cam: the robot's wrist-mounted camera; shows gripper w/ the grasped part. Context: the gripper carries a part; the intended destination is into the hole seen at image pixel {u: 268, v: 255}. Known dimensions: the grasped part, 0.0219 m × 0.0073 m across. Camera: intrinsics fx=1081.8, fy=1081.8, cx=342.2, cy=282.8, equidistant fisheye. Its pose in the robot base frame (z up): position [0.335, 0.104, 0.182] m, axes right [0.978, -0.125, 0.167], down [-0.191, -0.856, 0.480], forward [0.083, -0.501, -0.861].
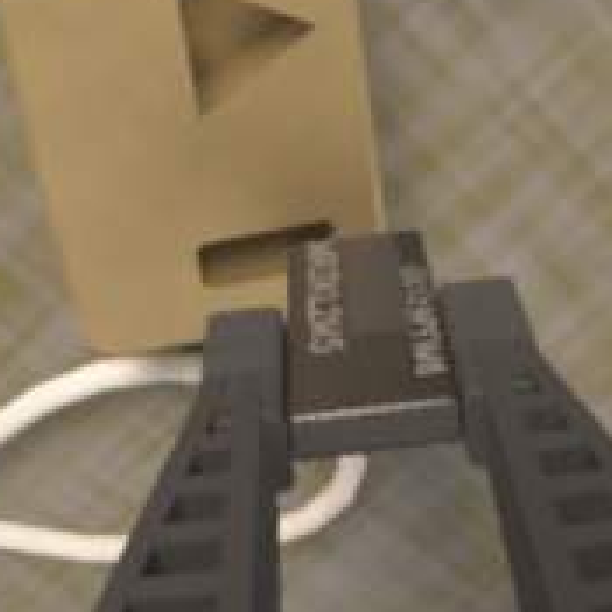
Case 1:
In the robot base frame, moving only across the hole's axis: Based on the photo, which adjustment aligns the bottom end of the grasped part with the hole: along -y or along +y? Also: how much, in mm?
1 mm +y
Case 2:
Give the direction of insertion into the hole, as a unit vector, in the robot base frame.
[0.00, 0.00, -1.00]
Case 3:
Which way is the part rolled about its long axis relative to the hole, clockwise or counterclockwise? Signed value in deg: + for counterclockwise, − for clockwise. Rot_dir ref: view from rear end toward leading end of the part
-0.6
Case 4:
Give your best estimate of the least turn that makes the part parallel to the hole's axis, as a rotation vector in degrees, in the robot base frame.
[1, 7, 0]
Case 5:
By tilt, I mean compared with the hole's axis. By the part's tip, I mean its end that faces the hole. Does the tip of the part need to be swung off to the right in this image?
No.
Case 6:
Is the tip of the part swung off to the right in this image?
Yes.
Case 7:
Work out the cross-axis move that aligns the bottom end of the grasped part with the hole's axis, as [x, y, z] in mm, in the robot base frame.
[-14.0, 0.5, 0.0]
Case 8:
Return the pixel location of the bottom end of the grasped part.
(356, 255)
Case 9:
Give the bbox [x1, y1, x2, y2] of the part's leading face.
[286, 227, 424, 282]
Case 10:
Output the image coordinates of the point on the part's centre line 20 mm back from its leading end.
(363, 319)
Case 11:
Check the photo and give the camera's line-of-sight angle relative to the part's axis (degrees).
28.1
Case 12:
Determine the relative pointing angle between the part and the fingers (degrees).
0.7
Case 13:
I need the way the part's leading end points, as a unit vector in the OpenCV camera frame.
[-0.04, -0.49, 0.87]
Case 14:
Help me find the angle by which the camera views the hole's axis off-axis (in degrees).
28.0
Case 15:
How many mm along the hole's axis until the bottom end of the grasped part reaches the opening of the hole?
5 mm
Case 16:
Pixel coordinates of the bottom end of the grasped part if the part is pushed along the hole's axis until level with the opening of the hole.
(351, 241)
